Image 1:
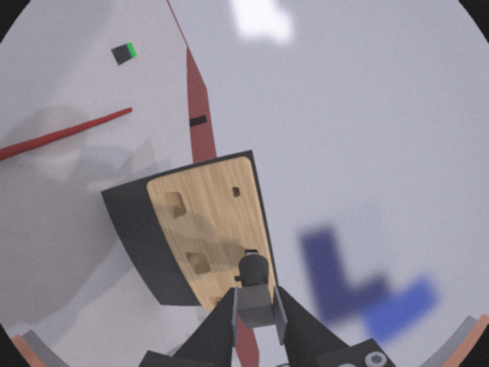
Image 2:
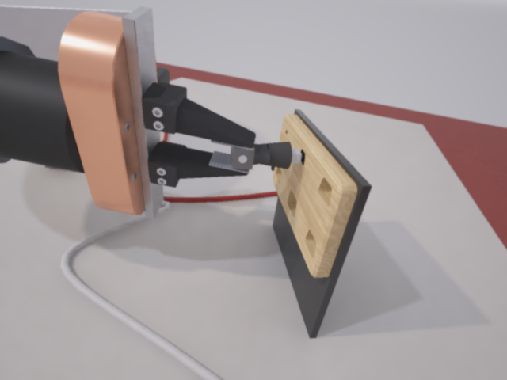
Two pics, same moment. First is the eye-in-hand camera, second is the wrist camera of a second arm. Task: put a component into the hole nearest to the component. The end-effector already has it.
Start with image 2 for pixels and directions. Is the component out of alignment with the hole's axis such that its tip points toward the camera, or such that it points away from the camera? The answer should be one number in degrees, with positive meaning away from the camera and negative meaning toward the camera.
0
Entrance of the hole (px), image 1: (252, 256)
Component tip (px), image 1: (253, 258)
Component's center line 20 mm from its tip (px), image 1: (254, 282)
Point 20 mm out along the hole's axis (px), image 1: (253, 279)
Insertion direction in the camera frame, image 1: [0.00, -0.24, 0.97]
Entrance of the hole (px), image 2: (302, 156)
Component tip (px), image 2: (299, 156)
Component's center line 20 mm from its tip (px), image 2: (267, 154)
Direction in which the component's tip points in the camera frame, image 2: [0.98, 0.03, 0.19]
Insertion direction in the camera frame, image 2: [0.98, 0.03, 0.19]
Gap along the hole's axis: 2.4 mm
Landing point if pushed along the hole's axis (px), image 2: (302, 156)
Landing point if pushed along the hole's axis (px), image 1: (253, 255)
